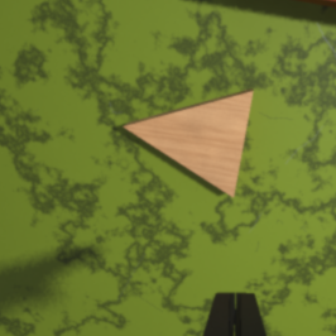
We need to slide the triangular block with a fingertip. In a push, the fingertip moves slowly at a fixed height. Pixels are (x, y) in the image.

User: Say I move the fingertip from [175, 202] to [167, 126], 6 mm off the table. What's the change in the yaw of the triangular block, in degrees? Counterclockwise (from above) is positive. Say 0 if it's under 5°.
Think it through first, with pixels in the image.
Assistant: In the image, it goes mostly up.
The center of mass is at [204, 138].
The push's line passes left of the center of mass.
Pushing up, left of the center of mass, turns it clockwise.
Answer: -30
